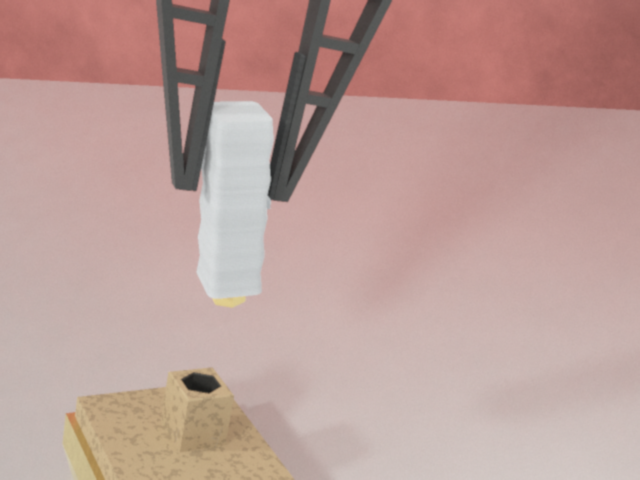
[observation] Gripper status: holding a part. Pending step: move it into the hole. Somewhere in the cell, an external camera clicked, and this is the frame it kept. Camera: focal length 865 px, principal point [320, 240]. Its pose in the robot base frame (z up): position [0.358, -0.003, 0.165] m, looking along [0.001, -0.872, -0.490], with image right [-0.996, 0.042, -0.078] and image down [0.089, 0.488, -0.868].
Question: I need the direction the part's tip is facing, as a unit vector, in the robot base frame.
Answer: [0.18, 0.05, -0.98]
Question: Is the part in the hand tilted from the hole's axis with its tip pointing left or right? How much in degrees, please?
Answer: 6° right
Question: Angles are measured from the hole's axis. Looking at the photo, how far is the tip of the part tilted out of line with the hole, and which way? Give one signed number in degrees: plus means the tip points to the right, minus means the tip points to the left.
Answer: 6°
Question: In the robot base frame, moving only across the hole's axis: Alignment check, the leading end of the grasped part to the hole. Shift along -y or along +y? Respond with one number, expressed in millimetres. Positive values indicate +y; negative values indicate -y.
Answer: -2
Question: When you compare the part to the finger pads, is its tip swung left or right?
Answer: right
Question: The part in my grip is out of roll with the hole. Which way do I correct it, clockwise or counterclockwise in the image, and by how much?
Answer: Counterclockwise, by 8°.
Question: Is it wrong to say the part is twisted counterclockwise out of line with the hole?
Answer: Yes
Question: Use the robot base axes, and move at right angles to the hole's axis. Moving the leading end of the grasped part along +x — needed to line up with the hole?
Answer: yes
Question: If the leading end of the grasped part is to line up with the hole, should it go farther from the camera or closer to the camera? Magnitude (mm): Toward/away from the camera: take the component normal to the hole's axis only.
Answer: 2 mm farther
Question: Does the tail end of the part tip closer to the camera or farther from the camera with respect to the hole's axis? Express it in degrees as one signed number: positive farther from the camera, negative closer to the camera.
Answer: -5
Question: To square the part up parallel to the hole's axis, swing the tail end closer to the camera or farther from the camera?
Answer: farther
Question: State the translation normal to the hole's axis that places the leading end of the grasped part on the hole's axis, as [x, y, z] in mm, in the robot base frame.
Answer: [3.5, -2.3, 0.7]
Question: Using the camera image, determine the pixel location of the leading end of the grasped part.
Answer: [227, 299]
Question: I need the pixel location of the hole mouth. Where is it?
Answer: [201, 382]
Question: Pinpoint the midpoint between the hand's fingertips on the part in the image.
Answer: [230, 192]
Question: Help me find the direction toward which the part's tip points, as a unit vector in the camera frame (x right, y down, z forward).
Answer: [-0.10, 0.89, 0.44]
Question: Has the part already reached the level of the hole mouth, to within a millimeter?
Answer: no
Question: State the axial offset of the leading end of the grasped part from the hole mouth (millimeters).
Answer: 30
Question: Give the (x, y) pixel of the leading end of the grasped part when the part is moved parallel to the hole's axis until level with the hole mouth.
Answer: [212, 388]
